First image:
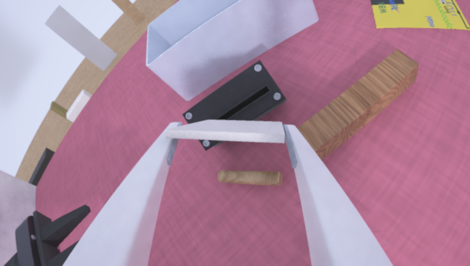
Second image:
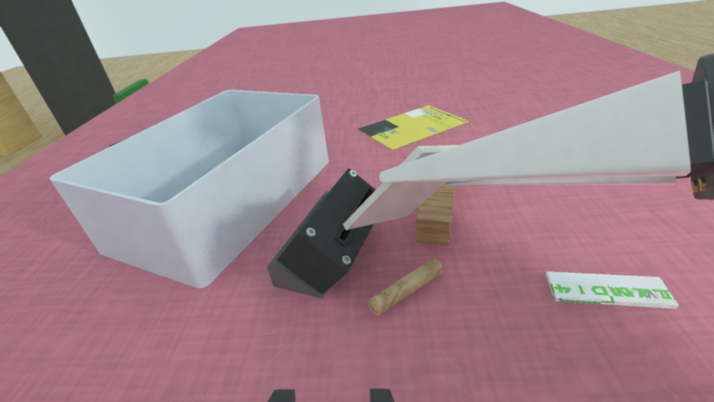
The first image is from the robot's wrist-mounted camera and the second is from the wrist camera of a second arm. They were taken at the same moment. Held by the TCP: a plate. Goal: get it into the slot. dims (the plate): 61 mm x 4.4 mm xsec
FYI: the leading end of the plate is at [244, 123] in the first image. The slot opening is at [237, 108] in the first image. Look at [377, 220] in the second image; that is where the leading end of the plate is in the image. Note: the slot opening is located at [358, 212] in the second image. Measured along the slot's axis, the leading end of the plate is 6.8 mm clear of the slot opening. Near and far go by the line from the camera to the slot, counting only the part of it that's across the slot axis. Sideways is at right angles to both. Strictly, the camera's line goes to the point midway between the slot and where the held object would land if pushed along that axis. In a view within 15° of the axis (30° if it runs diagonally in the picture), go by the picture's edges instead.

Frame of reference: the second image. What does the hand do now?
Turn the plate 34.7 degrees counterclockwise, as seen from its tail end. Shift the plate 13.6 mm up in the image and 1.3 mm closer to the camera. Then slide it straight in.
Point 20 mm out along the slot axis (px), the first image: [233, 108]
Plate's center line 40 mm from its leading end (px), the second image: [411, 188]
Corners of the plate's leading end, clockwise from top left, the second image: [342, 224], [403, 211], [406, 216], [345, 230]
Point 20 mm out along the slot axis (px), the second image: [373, 196]
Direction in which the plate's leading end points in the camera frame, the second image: [-0.51, 0.54, 0.67]
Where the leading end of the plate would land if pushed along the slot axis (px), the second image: [371, 225]
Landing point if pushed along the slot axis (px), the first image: [245, 122]
